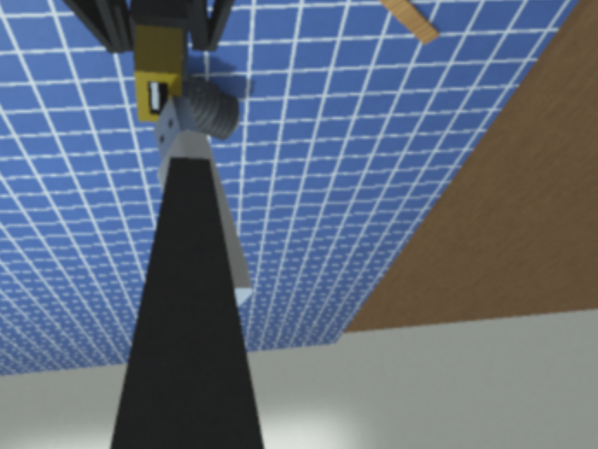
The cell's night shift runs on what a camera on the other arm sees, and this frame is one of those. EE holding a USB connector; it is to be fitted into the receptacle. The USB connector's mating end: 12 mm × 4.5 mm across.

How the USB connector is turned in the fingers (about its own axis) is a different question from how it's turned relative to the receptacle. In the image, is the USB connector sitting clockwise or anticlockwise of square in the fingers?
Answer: clockwise
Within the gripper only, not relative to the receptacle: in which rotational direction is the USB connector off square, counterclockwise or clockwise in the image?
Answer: Clockwise
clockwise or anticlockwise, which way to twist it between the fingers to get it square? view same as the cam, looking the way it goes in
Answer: anticlockwise
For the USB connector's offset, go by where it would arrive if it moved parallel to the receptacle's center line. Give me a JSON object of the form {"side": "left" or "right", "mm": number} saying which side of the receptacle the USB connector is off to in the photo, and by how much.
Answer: {"side": "right", "mm": 2.7}
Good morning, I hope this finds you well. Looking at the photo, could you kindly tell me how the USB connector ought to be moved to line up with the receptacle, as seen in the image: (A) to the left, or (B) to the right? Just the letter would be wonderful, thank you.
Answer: A
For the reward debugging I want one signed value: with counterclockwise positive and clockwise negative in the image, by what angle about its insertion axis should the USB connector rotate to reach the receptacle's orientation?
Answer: 23°
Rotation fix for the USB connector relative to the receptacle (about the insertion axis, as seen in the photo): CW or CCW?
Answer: CCW
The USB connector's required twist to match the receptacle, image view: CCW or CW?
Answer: CCW
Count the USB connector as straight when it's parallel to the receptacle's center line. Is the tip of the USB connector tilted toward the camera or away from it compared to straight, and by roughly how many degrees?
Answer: Away from the camera, 7°
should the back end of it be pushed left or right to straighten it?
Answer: left
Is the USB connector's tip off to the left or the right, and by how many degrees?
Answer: The left, 13°
